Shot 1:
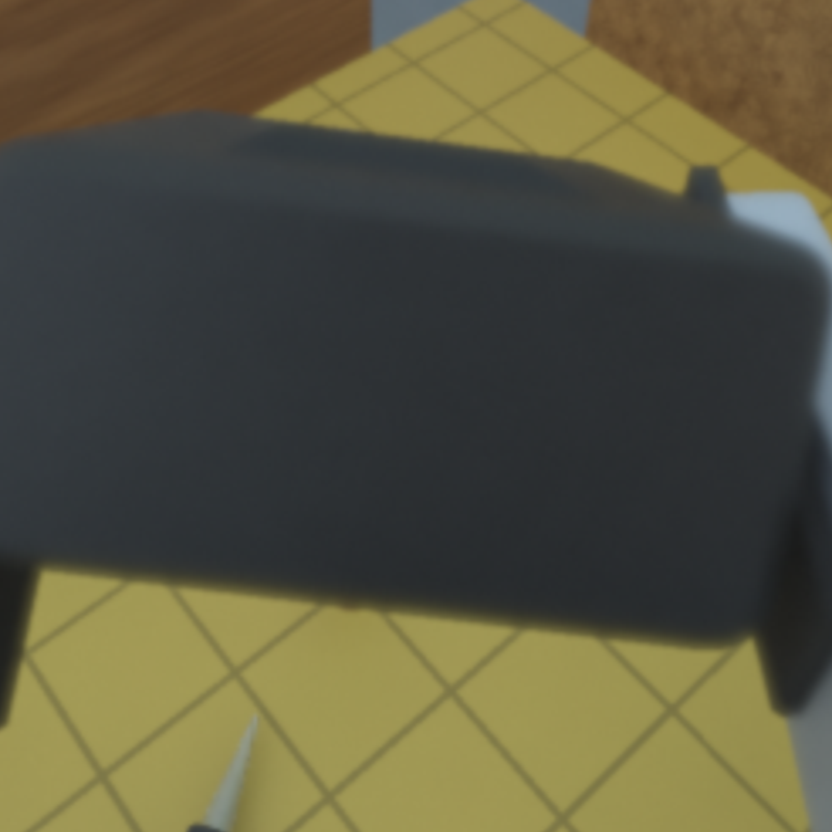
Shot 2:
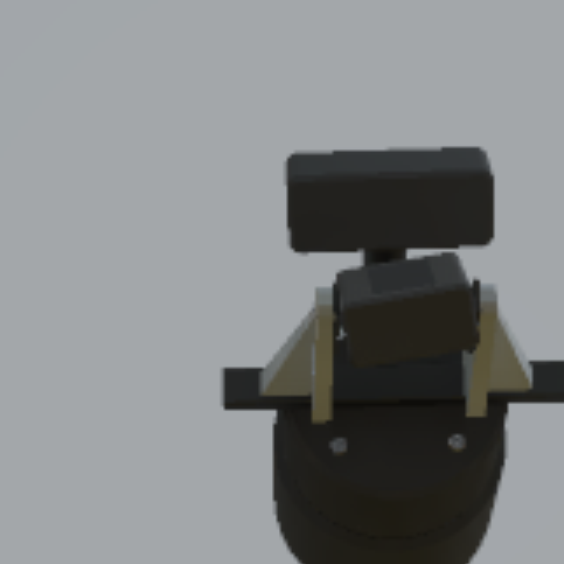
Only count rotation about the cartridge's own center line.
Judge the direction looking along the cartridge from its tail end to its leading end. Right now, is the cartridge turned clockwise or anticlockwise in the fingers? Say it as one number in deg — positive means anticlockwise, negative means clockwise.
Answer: -9
